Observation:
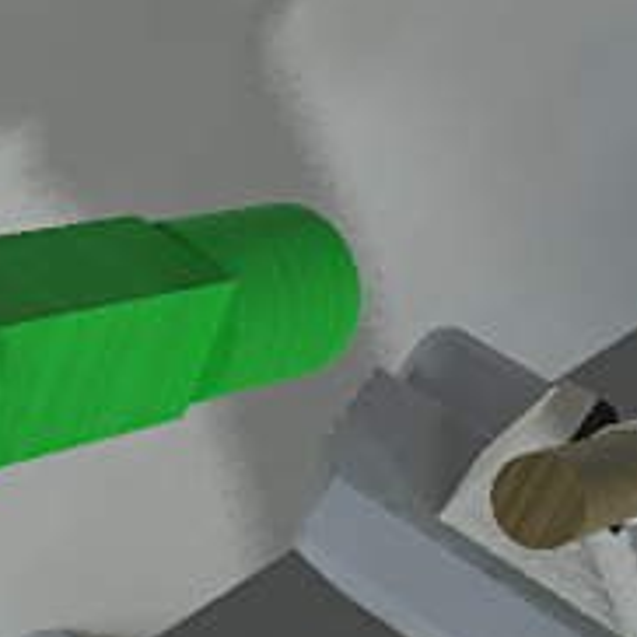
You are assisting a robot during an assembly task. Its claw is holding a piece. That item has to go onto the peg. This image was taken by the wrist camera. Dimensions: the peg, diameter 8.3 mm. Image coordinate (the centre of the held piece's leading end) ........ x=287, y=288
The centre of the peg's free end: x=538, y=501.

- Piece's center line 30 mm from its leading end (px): x=74, y=333
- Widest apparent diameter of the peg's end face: 100 px
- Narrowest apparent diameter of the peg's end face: 93 px
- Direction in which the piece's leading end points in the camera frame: [0.68, -0.10, 0.72]
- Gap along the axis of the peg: 2.7 mm
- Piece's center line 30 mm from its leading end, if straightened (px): x=131, y=292
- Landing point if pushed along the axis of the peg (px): x=299, y=288
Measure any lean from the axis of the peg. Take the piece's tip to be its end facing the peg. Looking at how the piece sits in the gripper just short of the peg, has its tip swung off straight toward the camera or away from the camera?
Its tip has swung 11.6° toward the camera.
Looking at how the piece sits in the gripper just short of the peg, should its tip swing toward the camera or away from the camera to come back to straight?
Its tip should swing 11.6° away from the camera.
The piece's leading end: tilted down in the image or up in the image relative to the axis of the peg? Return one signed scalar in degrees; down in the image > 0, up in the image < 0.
-4.5
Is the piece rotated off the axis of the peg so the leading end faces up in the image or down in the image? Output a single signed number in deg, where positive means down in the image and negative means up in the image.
-4.5
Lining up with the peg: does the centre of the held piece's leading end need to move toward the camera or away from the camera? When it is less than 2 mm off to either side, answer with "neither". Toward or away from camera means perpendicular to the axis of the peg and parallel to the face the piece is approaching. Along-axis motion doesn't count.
Toward
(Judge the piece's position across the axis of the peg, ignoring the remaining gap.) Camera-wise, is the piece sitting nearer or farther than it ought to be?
farther
